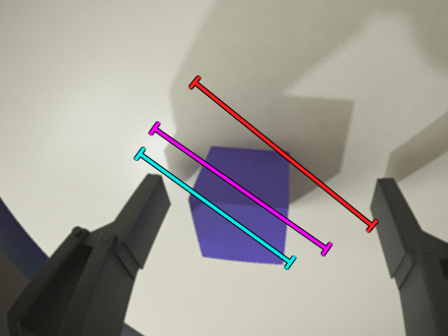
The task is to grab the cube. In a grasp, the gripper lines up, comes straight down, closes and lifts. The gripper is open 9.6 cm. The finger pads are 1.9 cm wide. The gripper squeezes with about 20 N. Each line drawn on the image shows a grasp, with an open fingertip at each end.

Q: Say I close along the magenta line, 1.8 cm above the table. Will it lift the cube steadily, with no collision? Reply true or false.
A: true
